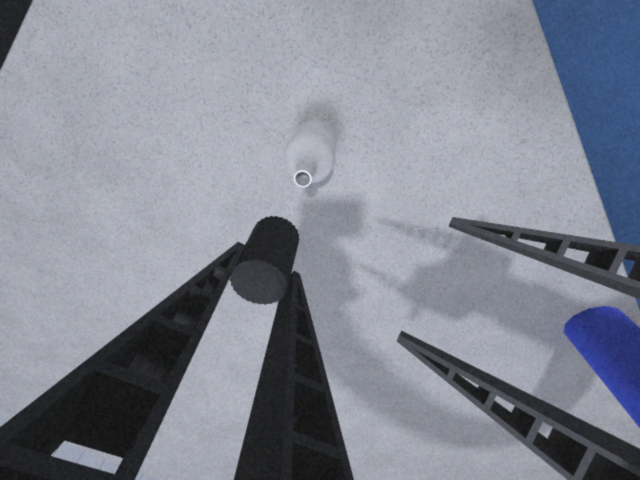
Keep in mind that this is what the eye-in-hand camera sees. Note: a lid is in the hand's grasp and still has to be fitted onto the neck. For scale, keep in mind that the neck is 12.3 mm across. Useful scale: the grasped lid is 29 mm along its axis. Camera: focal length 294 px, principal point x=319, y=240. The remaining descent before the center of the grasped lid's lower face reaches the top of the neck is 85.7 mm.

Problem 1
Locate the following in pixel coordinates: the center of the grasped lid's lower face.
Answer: x=276, y=236
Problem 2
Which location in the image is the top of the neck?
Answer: x=302, y=178
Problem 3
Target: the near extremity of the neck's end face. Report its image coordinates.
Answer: x=305, y=170
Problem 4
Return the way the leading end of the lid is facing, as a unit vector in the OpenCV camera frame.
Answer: [0.08, -0.54, 0.84]
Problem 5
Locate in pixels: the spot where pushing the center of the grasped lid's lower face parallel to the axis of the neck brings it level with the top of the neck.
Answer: x=302, y=164
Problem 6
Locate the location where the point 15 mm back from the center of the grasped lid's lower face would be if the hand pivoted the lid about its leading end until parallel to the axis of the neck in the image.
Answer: x=268, y=258
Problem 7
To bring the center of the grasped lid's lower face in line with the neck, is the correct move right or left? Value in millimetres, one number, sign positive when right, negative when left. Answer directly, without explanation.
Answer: 3.2
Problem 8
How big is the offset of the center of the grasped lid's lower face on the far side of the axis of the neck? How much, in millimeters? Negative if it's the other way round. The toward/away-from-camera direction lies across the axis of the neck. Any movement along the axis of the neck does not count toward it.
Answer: -9.4
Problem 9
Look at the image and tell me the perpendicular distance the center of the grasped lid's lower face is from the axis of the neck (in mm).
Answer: 10.0
